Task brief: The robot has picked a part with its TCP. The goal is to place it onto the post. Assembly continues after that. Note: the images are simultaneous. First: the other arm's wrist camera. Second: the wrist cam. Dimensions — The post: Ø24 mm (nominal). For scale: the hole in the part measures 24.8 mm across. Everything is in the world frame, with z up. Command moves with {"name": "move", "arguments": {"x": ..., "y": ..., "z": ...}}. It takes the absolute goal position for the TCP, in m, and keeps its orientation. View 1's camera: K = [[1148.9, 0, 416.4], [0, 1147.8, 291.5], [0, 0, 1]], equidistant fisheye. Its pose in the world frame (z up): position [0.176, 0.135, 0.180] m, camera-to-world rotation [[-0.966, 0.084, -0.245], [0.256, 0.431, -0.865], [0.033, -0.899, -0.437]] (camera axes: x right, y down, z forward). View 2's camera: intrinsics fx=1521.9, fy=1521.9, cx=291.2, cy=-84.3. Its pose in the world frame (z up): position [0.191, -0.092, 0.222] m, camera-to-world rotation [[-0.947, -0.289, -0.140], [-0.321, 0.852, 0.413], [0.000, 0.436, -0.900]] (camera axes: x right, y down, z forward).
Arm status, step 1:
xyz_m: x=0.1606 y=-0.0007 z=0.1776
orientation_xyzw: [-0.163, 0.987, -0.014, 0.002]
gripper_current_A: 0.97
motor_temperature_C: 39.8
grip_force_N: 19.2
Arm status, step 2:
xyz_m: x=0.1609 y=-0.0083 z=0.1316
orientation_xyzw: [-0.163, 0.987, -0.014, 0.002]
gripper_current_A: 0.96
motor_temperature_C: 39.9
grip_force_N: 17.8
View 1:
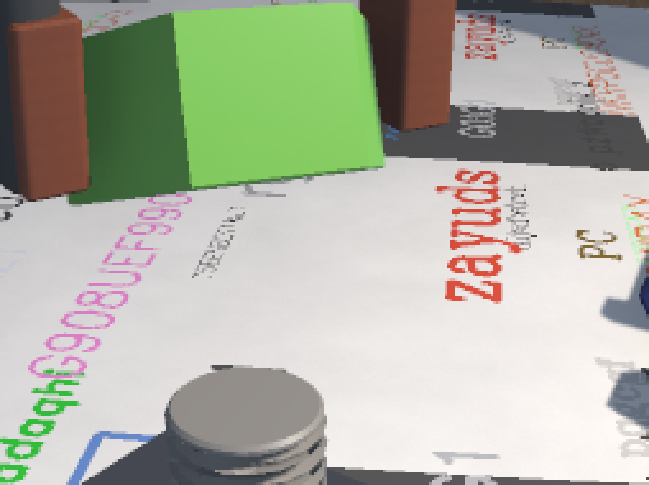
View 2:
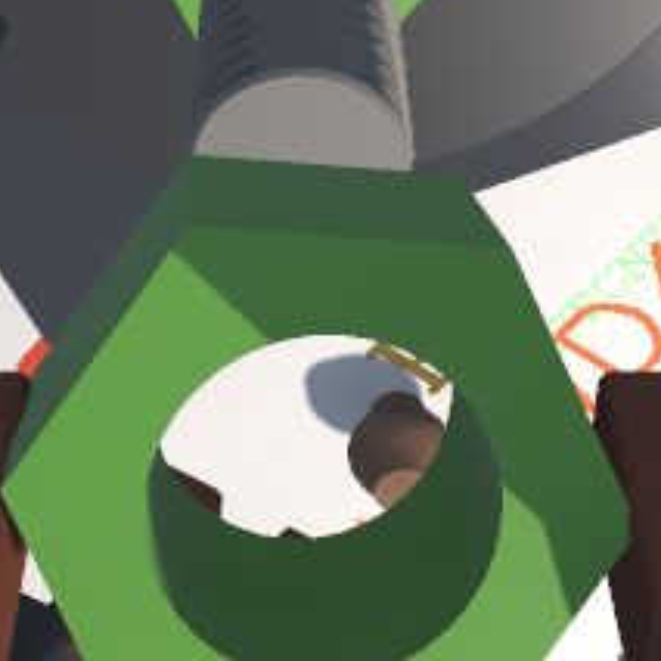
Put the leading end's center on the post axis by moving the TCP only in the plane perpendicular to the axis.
{"name": "move", "arguments": {"x": 0.1606, "y": -0.0074, "z": 0.1316}}
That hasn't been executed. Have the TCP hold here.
{"name": "move", "arguments": {"x": 0.1609, "y": -0.0083, "z": 0.1316}}
